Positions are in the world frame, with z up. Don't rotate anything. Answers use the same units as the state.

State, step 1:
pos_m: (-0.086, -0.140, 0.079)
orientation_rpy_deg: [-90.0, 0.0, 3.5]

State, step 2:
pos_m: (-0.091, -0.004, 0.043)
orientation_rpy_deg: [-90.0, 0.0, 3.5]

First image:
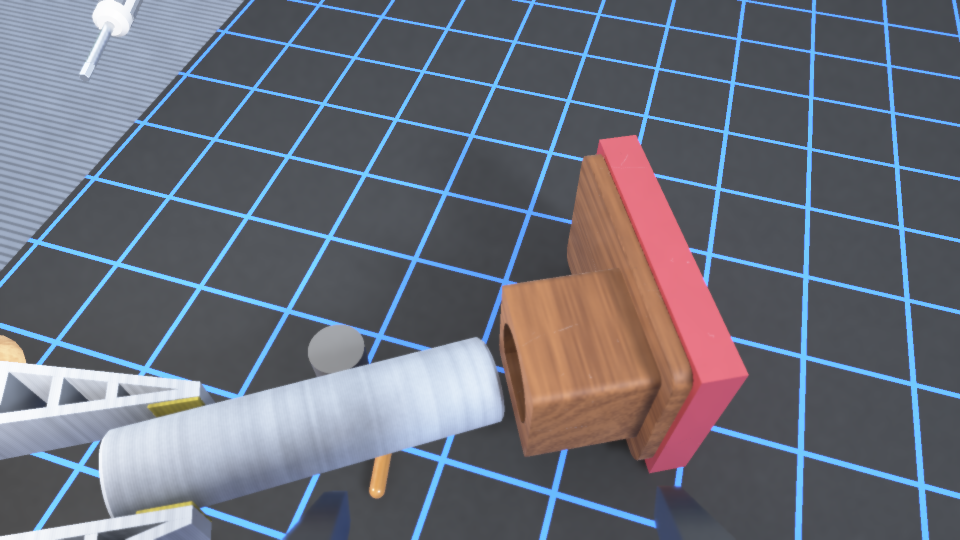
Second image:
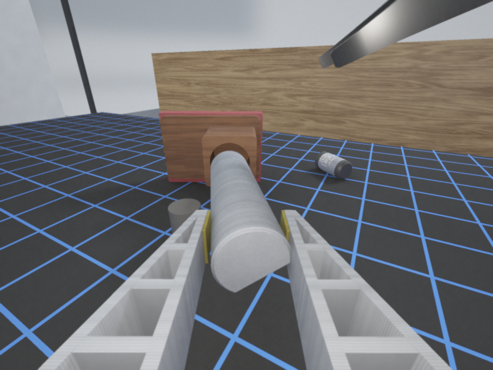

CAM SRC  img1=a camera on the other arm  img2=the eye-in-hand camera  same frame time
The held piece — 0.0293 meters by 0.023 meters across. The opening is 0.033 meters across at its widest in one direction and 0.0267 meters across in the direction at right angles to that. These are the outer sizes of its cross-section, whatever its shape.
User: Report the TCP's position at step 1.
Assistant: (-0.086, -0.140, 0.079)
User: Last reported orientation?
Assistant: [-90.0, 0.0, 3.5]
